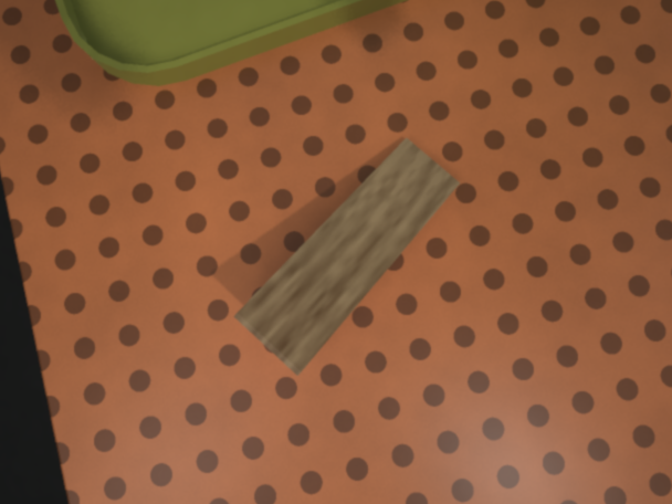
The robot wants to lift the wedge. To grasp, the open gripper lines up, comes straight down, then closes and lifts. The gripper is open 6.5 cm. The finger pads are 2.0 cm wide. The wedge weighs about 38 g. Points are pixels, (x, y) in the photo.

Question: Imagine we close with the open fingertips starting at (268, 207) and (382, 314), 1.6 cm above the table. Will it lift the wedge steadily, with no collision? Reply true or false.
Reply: true
